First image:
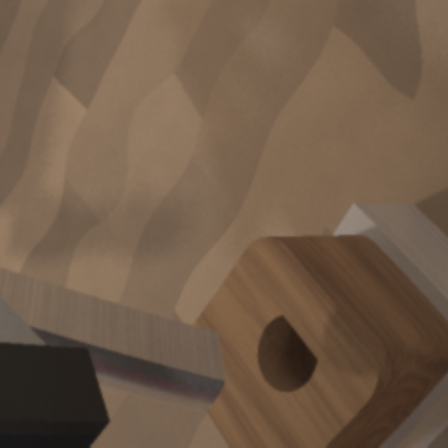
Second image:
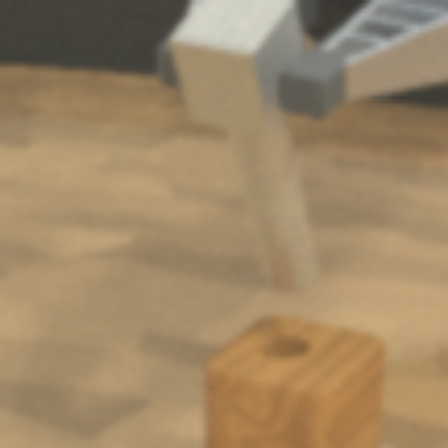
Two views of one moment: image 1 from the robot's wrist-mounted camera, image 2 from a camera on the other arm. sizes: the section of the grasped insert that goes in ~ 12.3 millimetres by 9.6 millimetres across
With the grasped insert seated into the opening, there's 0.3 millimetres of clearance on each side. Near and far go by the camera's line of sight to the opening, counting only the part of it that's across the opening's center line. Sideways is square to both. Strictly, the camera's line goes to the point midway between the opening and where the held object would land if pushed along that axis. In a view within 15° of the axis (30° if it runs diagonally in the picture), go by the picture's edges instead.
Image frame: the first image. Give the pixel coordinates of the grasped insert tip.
(210, 371)
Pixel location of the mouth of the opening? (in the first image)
(287, 353)
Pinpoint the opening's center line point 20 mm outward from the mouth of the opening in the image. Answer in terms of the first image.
(207, 367)
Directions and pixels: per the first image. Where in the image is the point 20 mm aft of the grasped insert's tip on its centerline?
(90, 338)
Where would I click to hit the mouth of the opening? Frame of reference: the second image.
(283, 346)
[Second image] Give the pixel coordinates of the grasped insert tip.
(289, 272)
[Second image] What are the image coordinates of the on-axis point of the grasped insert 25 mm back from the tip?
(272, 194)
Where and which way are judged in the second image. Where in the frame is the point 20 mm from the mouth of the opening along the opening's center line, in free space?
(285, 265)
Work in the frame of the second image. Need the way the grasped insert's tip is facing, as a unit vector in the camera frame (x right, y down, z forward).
[0.14, 0.49, 0.86]
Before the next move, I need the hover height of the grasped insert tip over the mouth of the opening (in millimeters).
18 mm
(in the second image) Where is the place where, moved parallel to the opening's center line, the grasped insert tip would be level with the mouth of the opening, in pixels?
(288, 347)
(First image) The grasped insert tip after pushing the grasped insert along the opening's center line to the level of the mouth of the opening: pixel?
(283, 358)
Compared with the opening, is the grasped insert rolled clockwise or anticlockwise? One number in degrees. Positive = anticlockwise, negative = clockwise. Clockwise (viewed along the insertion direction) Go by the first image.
-2
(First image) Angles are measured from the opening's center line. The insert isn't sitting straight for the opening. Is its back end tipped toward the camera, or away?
Away
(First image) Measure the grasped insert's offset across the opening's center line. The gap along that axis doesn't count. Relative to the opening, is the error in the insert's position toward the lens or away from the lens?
Away from the lens
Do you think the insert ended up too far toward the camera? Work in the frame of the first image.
No
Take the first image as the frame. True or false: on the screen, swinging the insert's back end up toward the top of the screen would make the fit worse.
True
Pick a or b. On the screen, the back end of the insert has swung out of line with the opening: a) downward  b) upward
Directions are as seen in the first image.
b
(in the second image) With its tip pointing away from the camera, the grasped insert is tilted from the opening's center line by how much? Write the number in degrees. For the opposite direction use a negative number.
27
